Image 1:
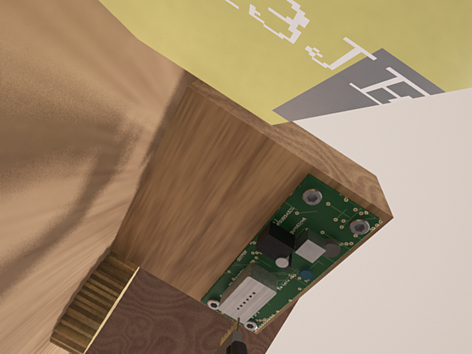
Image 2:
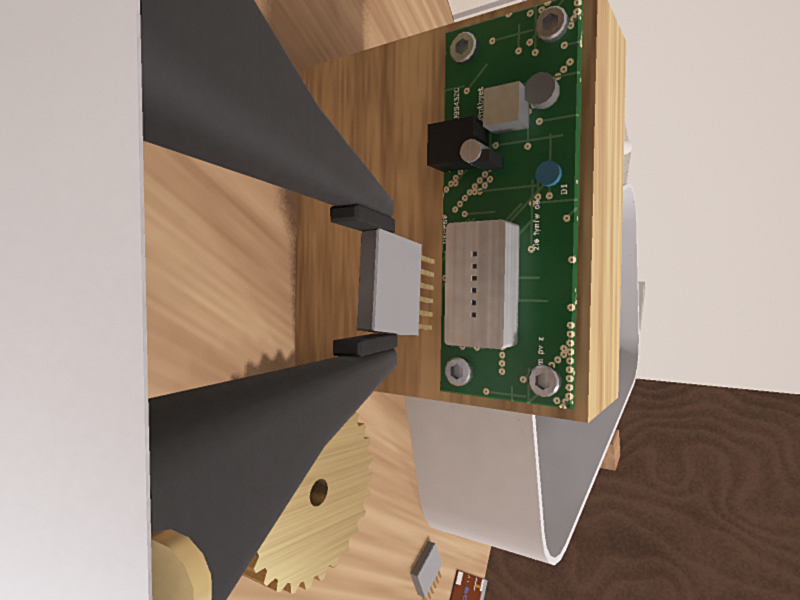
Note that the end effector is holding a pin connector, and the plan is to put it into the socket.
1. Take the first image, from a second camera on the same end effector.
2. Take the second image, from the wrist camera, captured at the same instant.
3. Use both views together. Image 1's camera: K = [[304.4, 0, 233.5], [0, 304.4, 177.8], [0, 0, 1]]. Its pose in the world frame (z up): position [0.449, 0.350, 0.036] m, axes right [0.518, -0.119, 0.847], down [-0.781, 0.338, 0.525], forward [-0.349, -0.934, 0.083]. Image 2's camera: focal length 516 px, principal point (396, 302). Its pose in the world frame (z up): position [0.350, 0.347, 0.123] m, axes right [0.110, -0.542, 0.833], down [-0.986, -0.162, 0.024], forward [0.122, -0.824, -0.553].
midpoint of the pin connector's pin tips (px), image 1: (230, 328)
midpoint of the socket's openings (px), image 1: (245, 301)
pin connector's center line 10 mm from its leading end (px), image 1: (226, 352)
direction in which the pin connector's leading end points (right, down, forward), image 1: [0.15, -0.38, 0.91]
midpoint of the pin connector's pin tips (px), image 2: (431, 294)
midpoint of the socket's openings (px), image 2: (473, 284)
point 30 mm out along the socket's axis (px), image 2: (393, 281)
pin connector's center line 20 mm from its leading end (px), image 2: (369, 279)
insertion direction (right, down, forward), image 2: [0.55, -0.01, 0.83]
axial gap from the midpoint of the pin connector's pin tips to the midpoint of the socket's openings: 12.8 mm
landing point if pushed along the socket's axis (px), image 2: (461, 294)
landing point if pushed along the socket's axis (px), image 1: (237, 300)
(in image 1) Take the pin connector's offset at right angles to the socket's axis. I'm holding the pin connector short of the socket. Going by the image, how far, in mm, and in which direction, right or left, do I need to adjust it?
3.5 mm, right
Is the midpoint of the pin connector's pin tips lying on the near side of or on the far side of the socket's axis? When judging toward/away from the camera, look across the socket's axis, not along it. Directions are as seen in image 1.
far side
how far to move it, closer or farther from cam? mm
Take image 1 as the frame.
closer, 1.0 mm
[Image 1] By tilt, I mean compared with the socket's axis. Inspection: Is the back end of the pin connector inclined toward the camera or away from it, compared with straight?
The back end is inclined 6° toward the camera.
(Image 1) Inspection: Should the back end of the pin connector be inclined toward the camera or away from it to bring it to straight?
The back end should be inclined 6° away from the camera.
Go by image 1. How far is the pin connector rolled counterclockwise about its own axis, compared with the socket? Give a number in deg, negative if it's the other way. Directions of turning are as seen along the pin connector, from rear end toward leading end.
2
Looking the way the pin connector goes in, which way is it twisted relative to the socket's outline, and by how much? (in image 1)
Counterclockwise, 2°
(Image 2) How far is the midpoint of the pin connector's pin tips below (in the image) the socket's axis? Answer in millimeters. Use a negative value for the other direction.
2.2
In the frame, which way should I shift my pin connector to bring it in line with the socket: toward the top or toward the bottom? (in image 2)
top
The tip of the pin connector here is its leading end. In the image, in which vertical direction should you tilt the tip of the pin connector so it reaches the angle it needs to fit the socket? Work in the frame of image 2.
Up
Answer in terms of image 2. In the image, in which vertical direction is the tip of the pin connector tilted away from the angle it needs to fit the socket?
Down
